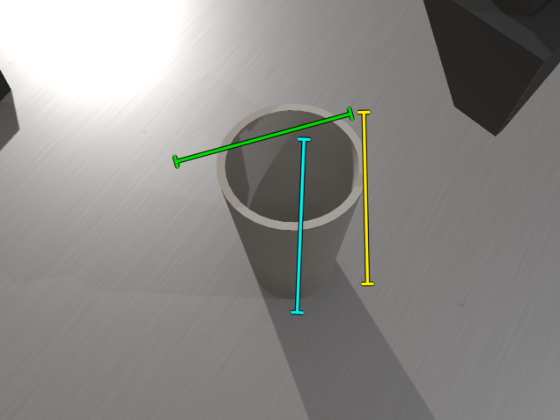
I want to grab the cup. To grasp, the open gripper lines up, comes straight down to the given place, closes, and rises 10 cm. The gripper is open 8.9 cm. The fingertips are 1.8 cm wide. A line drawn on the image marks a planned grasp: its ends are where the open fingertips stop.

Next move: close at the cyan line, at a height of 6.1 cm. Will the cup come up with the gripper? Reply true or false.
true
